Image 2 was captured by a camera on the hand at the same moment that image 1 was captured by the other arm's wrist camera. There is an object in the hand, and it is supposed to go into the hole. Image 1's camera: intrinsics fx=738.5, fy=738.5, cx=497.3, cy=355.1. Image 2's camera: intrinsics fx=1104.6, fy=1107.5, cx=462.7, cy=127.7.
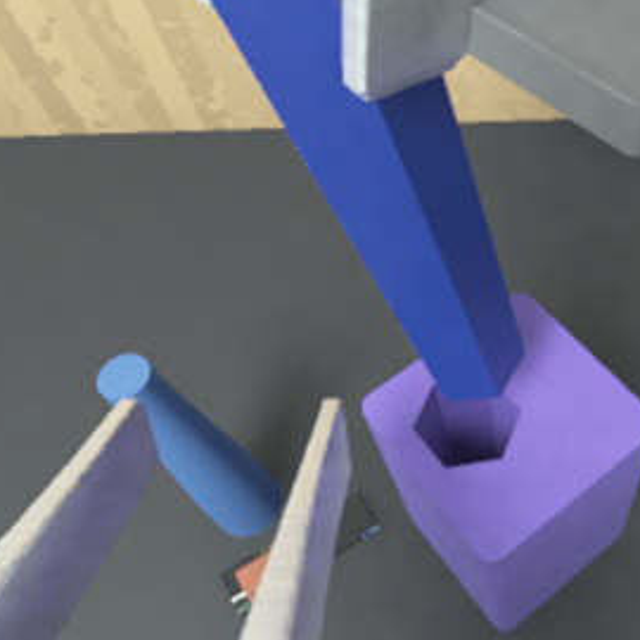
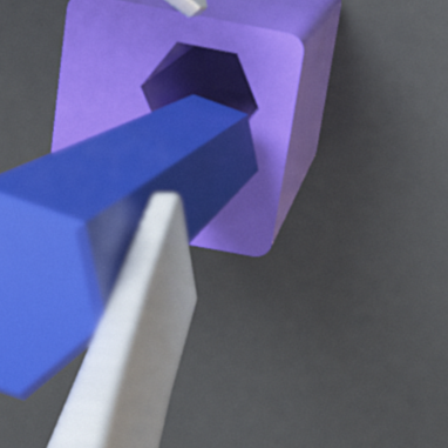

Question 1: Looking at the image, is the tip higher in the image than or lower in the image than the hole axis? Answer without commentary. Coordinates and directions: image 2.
lower
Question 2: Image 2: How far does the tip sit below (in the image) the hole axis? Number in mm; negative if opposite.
8.3
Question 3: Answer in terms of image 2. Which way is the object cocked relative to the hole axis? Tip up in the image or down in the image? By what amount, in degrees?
down, 7.8°
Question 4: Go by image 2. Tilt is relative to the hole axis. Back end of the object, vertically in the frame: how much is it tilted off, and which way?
7.8°, up
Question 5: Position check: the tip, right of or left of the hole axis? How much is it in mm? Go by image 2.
right, 3.7 mm
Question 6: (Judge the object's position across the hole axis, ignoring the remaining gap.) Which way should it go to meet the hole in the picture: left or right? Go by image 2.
Left
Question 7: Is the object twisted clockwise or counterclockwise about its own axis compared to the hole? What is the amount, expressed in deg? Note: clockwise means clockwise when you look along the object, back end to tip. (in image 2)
clockwise, 9.4°
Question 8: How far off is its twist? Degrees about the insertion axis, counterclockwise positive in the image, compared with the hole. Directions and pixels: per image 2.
-9.4
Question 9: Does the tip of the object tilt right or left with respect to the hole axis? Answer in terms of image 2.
left
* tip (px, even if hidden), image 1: (474, 359)
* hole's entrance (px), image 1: (467, 419)
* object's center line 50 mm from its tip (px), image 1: (416, 229)
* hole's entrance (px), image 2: (199, 97)
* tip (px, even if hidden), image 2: (205, 150)
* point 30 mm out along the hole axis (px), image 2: (164, 132)
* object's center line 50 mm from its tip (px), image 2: (147, 190)
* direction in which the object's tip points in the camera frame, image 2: [-0.04, -0.11, 0.99]
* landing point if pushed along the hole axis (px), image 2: (218, 134)
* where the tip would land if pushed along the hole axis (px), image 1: (478, 386)
